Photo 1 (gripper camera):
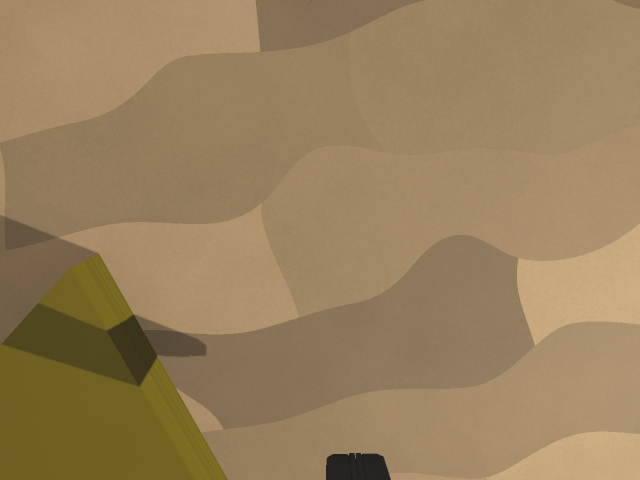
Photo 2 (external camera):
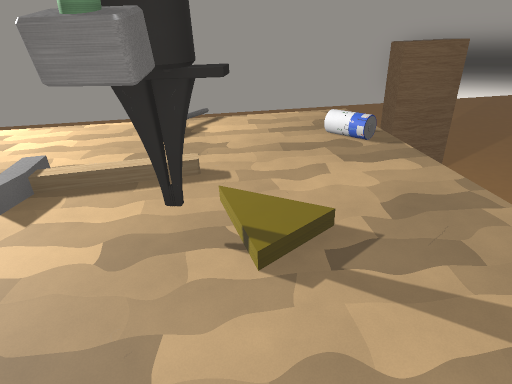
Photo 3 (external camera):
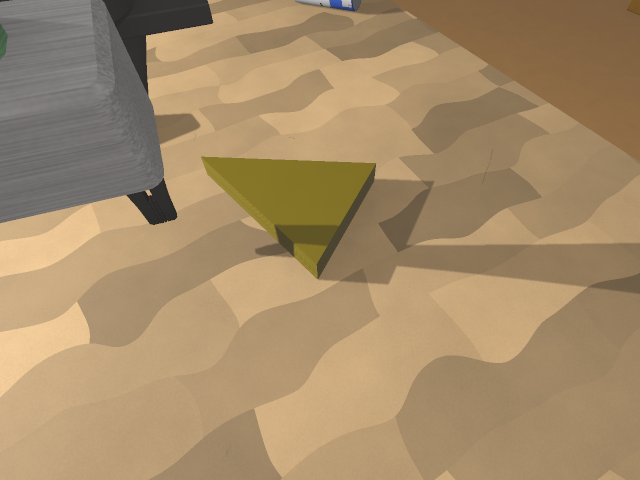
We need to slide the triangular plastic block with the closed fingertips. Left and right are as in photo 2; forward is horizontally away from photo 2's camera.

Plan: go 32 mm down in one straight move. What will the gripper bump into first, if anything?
The table
